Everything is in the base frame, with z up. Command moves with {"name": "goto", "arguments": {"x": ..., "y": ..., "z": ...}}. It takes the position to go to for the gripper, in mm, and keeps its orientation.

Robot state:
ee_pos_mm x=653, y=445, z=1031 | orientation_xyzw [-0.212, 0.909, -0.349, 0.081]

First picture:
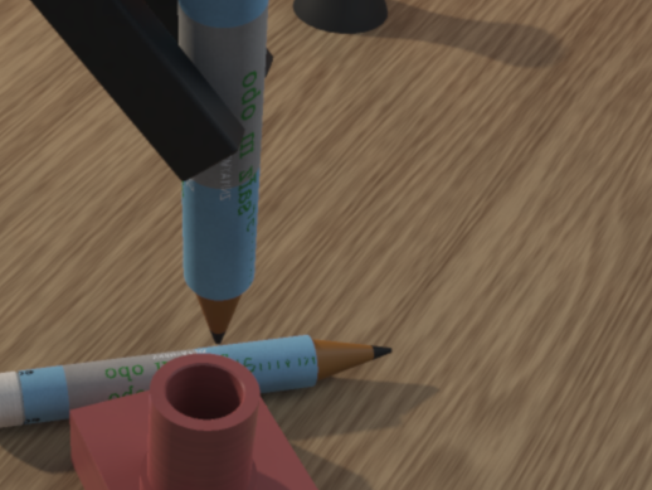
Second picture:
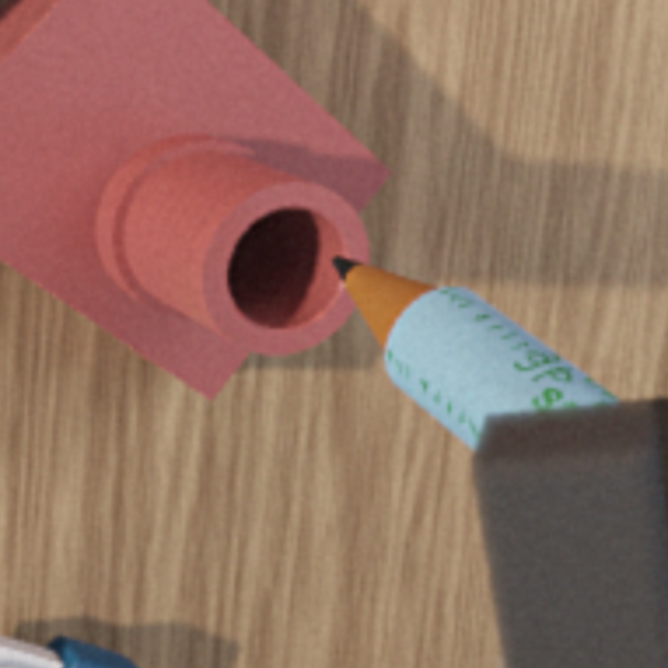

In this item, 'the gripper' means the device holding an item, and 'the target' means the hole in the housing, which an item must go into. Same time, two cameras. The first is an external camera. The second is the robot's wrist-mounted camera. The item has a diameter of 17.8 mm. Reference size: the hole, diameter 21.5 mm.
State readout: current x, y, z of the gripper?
x=653, y=445, z=1031
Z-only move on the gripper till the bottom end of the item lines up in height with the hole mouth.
{"name": "goto", "arguments": {"x": 653, "y": 445, "z": 1016}}
